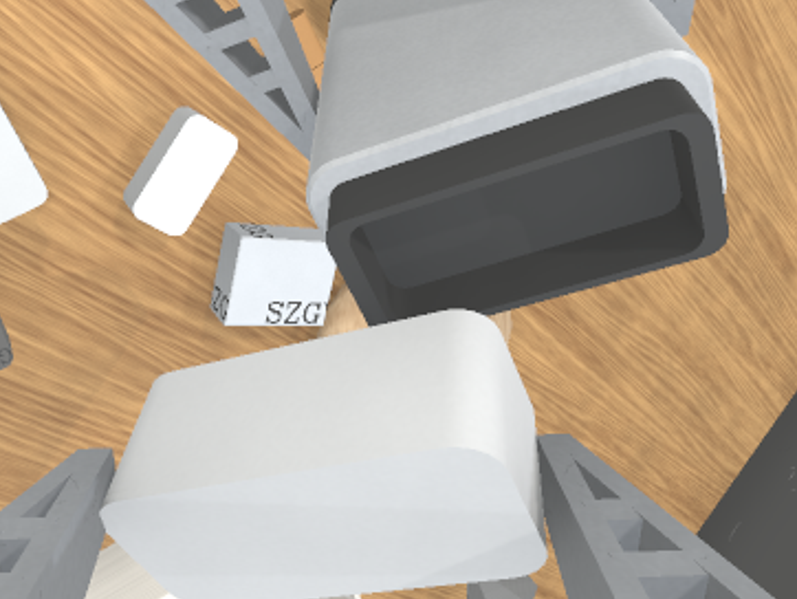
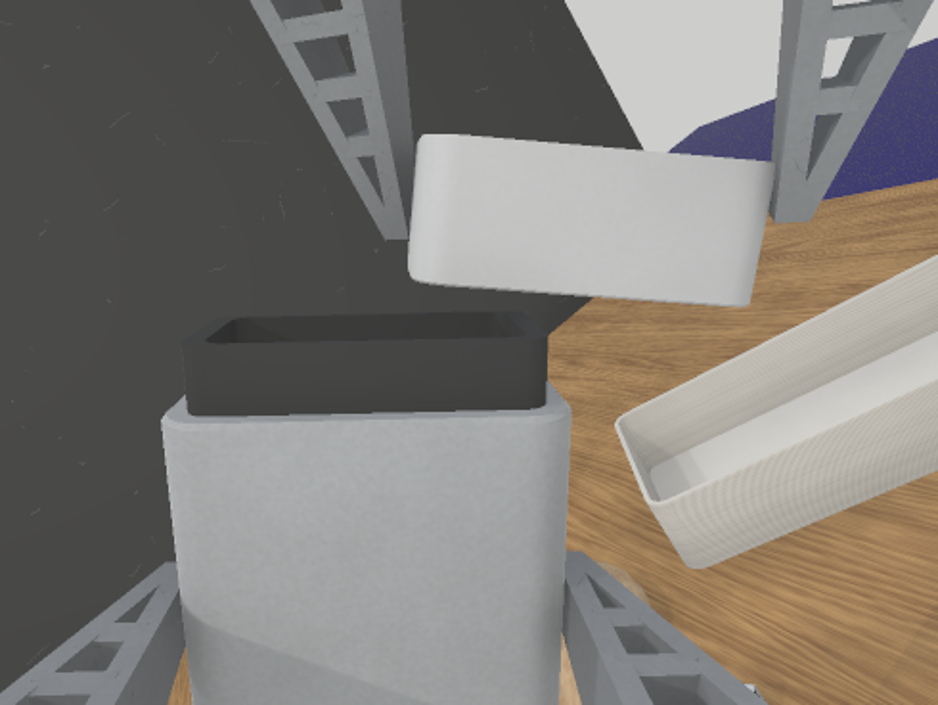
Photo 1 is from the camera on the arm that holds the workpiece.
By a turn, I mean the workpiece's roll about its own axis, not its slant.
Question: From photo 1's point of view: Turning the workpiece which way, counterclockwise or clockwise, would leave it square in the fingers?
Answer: clockwise
